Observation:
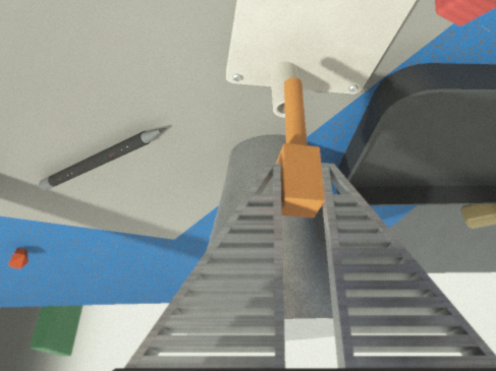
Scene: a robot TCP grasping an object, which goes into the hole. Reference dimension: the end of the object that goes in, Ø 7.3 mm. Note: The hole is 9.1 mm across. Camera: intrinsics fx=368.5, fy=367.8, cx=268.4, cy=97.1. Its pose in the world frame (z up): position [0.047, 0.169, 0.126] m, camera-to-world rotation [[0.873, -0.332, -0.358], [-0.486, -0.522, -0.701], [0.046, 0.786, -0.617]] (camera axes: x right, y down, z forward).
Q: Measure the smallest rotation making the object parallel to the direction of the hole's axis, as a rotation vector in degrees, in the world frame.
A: [4, 1, 0]
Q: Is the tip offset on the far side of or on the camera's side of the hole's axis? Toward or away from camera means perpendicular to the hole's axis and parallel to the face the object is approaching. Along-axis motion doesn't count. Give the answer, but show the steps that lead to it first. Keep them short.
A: Tip at x=293, y=83, hole at x=287, y=109
Gap along the axis ≈ 2.8 mm
Pushed straight in, it lands at x=292, y=78
Its miss has a component of 29.6 px towards the camera
Scale that way ≈ 1.45 px/mm
Offset = 29.6 / 1.45 = 20.4 mm
=> camera's side
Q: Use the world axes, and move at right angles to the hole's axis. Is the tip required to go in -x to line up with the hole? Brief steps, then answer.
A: Move right ≈ -3.3 mm, along [0.92, -0.39, 0.00]
Move away from the camera ≈ 20.4 mm, along [-0.39, -0.92, 0.00]
x: -3.3 × 0.92 + 20.4 × -0.39 = -11.0 mm
=> yes
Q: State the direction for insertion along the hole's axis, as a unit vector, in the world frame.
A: [0.00, 0.00, -1.00]
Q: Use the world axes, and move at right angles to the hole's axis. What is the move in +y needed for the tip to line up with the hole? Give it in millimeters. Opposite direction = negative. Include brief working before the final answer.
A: Move right ≈ -3.3 mm, along [0.92, -0.39, 0.00]
Move away from the camera ≈ 20.4 mm, along [-0.39, -0.92, 0.00]
y: -3.3 × -0.39 + 20.4 × -0.92 = -17.5 mm
=> -17.5
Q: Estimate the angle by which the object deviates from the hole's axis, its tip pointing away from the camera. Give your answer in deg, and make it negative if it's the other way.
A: +3
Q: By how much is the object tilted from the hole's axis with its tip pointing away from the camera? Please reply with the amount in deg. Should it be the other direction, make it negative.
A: +3
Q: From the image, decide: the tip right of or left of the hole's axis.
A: right
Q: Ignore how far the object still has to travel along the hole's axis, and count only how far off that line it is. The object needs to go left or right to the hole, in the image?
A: Left
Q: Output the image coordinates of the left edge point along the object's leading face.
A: x=283, y=84
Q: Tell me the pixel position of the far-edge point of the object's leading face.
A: x=293, y=89
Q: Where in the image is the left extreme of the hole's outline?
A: x=277, y=110
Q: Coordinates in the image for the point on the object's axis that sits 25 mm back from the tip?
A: x=296, y=135
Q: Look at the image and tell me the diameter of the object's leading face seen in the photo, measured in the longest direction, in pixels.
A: 18
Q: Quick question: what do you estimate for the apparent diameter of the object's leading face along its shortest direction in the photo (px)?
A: 12
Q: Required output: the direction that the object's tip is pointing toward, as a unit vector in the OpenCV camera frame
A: [0.00, -0.75, 0.66]
